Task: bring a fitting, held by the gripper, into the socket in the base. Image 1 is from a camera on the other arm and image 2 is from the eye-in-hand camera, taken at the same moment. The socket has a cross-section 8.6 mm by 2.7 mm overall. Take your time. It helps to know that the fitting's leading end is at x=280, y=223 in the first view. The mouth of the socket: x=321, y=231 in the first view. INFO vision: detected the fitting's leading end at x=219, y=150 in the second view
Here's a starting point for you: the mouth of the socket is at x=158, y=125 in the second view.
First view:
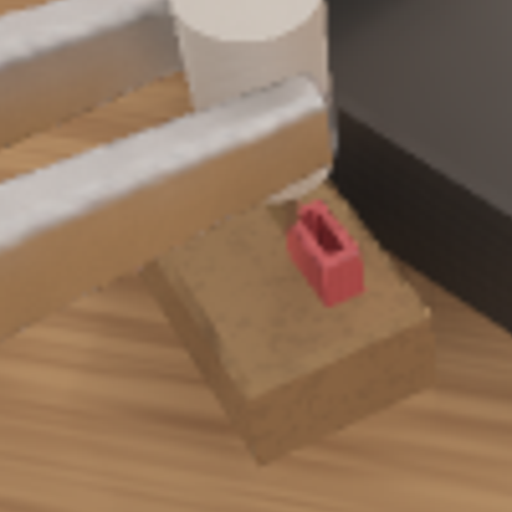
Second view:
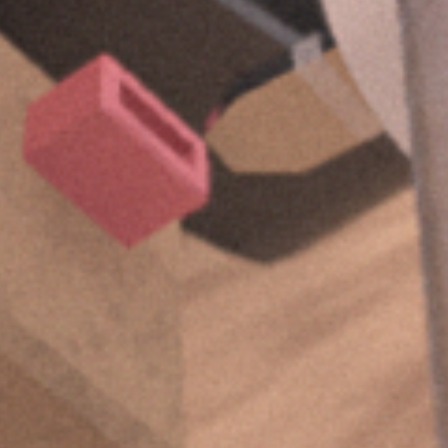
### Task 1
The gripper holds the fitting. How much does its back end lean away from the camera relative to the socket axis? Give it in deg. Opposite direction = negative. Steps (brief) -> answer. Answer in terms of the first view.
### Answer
If it were straight, the fitting would be seen about 45° from end-on
It's seen about 40° from end-on
Its back end leans 45 - 40 = 5° towards the camera, so its tip points away from the camera
Final answer: -5

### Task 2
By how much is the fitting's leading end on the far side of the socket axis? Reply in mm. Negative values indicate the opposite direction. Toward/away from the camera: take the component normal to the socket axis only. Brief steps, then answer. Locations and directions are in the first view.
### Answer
The first view: tip at x=280, y=223, socket at x=321, y=231
The second view: tip at x=219, y=150, socket at x=158, y=125
Let g be the gap along the axis, d the offset away from the first view's camera, and s the offset to the right in the first view
s ≈ -5.0 mm
In the first view it looks 1.7 mm out along the axis: 0.7 g + 0.72 d + 0.01 s = 1.7
In the second view it looks 2.7 mm out along the axis: 0.9 g - 0.1 d + 0.42 s = 2.7
Solving: g = 5.1 mm, d = -2.5 mm
Final answer: -2.5
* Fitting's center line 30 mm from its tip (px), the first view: x=255, y=52
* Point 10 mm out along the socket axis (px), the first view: x=314, y=176
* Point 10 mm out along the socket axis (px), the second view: x=267, y=56
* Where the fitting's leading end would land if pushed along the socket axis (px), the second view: x=163, y=184
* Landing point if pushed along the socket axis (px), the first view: x=284, y=250

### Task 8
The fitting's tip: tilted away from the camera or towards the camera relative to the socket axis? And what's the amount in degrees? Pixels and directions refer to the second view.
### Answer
Towards, 1°

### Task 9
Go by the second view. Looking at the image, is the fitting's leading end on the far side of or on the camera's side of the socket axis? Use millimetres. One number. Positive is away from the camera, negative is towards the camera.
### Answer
-4.2
